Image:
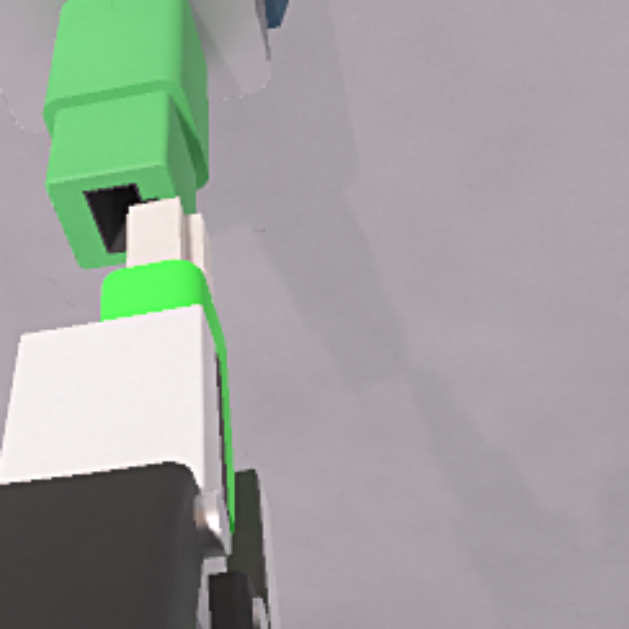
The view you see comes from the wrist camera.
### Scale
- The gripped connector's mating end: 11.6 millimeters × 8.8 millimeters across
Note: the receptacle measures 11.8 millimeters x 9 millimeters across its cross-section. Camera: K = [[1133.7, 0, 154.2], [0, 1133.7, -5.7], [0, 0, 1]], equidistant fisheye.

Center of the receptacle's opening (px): x=121, y=219
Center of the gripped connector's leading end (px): x=164, y=233
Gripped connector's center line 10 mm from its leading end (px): x=165, y=286
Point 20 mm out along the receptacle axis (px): x=113, y=327
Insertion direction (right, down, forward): [0.03, -0.53, 0.84]
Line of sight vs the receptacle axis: 44°
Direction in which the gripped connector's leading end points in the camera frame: [0.00, -0.49, 0.87]
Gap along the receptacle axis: 8.9 mm
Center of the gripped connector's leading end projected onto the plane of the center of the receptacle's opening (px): x=166, y=188
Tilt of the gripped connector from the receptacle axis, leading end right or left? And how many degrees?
Left, 2°
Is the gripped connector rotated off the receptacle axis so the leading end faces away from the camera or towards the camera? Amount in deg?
Away, 3°
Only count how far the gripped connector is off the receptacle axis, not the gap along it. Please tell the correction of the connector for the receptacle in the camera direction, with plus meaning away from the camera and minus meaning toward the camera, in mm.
+6.4 mm
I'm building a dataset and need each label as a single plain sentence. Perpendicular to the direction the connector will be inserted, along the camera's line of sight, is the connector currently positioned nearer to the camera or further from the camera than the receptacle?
It is positioned nearer to the camera.
